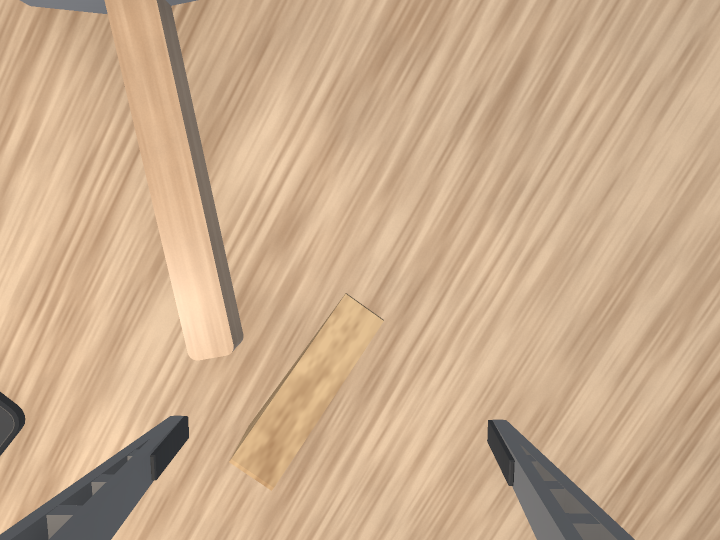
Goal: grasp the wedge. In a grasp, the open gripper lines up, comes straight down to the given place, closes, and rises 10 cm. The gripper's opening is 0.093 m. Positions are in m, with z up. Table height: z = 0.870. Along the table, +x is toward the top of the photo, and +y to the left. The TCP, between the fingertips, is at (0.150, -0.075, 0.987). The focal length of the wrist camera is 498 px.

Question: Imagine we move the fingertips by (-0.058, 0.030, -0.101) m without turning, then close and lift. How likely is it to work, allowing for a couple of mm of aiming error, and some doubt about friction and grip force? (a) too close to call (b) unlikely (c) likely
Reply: a

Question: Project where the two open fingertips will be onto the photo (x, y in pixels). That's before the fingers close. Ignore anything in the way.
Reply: (207, 444) and (382, 447)

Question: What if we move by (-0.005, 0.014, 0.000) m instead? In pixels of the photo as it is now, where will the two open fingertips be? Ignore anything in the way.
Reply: (146, 440) and (442, 444)

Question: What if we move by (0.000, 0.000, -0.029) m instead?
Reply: (217, 392) and (469, 394)

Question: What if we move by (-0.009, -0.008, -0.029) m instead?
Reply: (240, 414) and (491, 417)

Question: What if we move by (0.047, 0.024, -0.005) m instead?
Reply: (111, 275) and (409, 277)

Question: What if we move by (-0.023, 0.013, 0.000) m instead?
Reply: (151, 493) and (442, 498)

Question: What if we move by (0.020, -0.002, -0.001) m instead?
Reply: (195, 362) and (497, 365)

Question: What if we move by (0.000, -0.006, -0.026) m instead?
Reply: (231, 394) and (488, 397)

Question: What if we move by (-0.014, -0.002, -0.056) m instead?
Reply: (242, 398) and (460, 400)
